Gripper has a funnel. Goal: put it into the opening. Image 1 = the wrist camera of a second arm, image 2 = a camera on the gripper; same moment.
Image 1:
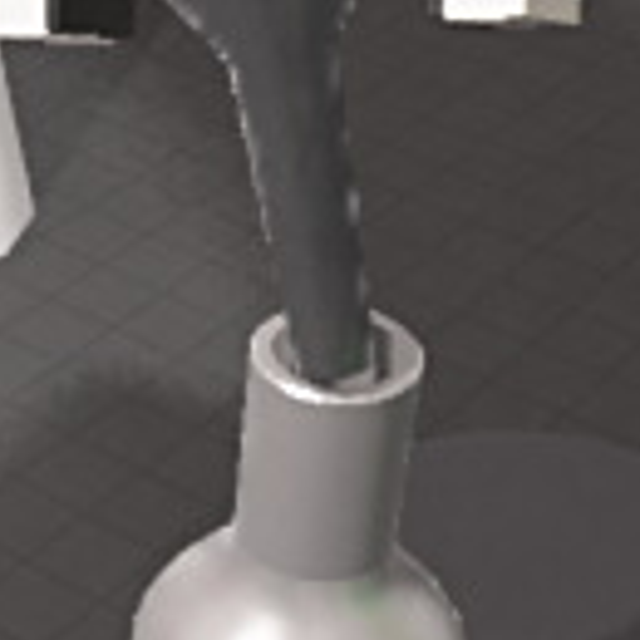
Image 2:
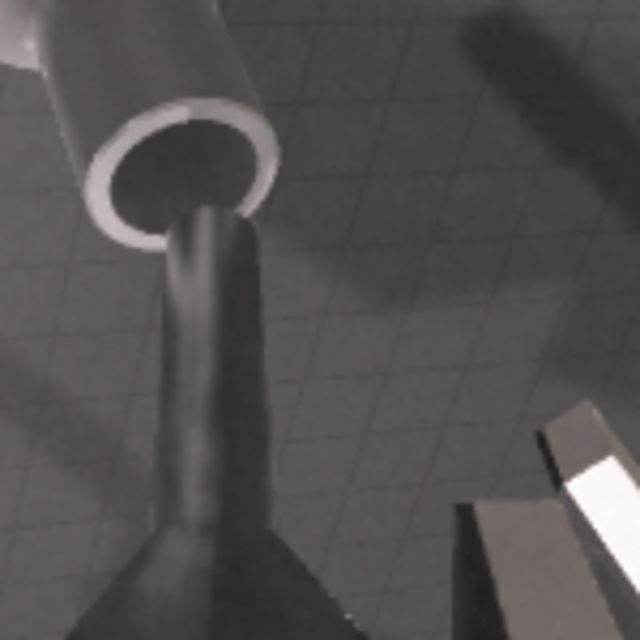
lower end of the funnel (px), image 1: (335, 361)
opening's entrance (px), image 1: (337, 349)
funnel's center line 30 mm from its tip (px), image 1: (285, 71)
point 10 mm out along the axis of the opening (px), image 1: (347, 264)
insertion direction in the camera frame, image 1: [-0.01, 0.77, 0.64]
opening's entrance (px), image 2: (184, 178)
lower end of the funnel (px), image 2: (211, 239)
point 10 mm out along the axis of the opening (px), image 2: (216, 259)
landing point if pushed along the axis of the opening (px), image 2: (204, 220)
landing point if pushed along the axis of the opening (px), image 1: (332, 382)

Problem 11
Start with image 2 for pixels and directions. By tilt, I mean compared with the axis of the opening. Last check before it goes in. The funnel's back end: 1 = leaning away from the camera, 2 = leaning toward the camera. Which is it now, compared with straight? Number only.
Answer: 2

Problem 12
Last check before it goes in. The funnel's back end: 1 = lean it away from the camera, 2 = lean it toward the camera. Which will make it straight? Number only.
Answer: 1

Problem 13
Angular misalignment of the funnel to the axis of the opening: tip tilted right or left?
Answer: right

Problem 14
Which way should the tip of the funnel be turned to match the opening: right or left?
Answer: Left

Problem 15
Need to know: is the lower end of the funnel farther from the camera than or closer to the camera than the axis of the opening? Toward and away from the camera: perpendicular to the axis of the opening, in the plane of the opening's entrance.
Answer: farther

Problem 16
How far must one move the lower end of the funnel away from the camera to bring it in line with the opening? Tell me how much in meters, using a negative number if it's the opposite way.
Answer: -0.0057
